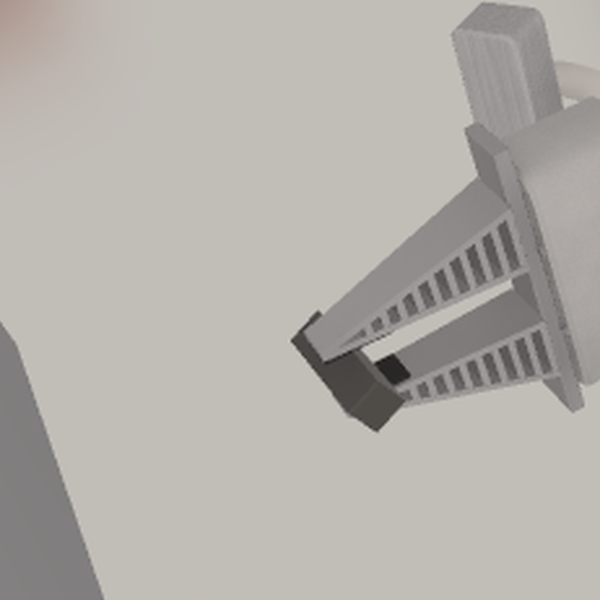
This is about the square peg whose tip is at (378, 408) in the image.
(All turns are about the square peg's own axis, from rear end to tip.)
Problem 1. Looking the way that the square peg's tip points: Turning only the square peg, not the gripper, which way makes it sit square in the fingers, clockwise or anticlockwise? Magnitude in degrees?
anticlockwise, 25°
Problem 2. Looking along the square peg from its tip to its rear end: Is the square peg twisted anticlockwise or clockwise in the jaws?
anticlockwise
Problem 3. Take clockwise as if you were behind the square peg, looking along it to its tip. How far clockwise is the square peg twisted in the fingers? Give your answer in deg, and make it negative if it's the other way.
25
